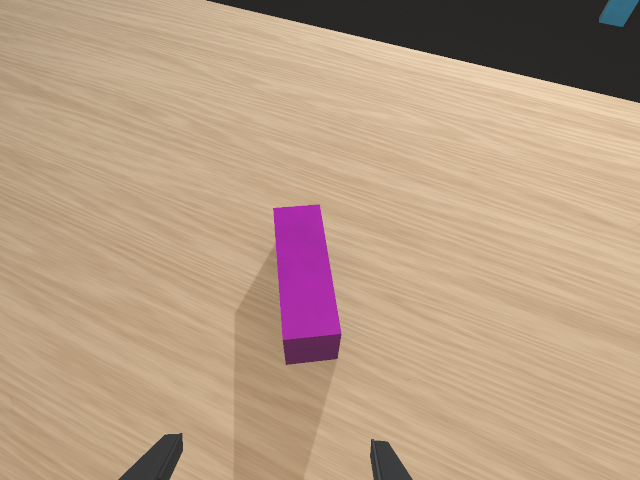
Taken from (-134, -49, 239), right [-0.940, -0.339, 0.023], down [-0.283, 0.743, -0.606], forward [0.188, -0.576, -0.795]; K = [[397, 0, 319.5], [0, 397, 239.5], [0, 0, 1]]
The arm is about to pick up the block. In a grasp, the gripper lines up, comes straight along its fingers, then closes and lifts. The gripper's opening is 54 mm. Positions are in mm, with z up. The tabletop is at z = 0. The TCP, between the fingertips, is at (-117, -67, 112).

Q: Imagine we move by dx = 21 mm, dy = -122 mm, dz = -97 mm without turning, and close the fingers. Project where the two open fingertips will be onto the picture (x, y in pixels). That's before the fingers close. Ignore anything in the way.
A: (290, 269) and (371, 272)

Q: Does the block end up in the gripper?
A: No
